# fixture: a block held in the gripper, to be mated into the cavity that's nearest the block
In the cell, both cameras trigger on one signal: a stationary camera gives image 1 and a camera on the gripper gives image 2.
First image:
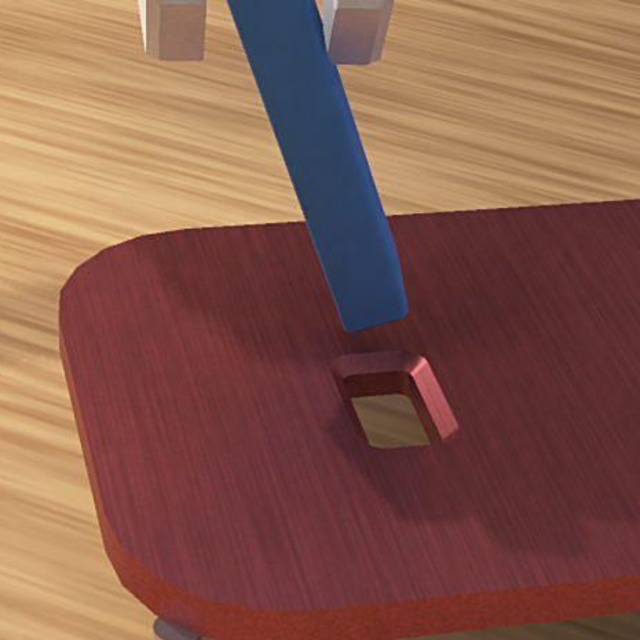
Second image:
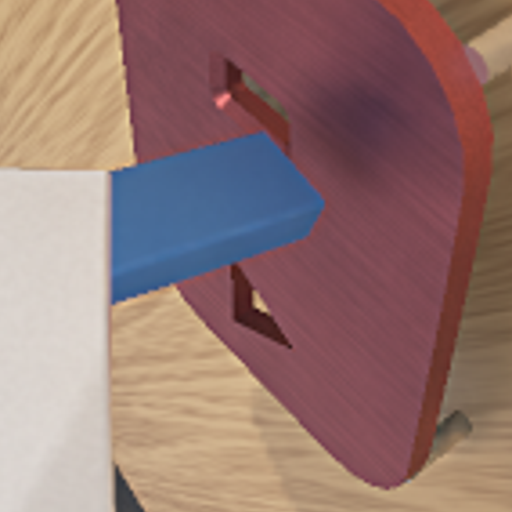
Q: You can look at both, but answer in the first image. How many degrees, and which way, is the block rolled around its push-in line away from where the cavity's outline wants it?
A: 9° clockwise.
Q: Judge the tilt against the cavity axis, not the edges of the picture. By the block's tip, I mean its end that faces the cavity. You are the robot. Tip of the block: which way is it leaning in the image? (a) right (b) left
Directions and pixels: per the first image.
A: a
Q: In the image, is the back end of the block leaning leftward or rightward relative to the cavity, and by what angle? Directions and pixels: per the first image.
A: Leftward, 19°
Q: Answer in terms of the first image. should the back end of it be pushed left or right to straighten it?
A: right
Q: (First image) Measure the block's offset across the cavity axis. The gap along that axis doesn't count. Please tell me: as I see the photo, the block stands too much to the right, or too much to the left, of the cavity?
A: Too much to the left
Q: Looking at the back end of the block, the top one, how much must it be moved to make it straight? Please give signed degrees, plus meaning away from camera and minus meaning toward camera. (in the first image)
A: +6°
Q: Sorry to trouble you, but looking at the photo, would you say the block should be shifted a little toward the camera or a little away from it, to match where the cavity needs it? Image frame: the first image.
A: toward
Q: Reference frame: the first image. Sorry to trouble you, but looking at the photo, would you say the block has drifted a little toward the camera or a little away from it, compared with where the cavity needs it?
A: away
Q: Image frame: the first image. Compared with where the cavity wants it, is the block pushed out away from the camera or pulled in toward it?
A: Pushed out
